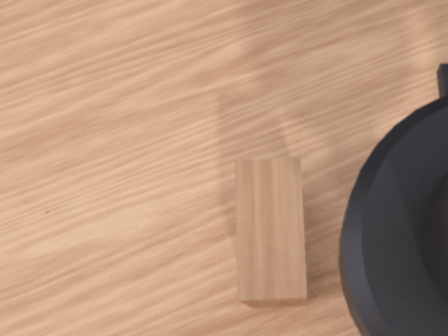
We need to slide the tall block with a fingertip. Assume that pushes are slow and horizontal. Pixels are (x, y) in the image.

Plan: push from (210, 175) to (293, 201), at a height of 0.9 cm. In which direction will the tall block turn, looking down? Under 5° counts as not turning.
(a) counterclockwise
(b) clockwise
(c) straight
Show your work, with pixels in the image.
In the image, it goes mostly right.
The center of mass is at (274, 239). Projected to the push's height, it's at (277, 247).
The push's line passes above the center of mass.
Pushing right, above the center of mass, turns it clockwise.
Answer: b
